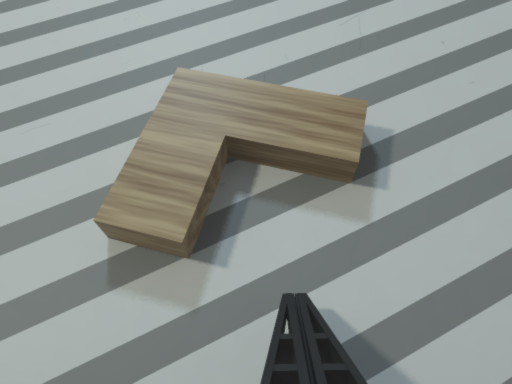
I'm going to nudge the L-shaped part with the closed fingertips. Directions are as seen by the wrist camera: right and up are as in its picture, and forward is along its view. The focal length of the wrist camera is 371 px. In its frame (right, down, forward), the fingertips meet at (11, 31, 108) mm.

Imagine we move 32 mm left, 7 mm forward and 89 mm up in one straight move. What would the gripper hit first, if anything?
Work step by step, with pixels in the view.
Path of the gripper's tip: (294, 299) to (187, 5)
Height above the table: 7 mm to 48 mm
Nothing is in the way.
Answer: Nothing

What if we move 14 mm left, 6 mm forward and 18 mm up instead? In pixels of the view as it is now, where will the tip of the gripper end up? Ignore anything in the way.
(247, 233)
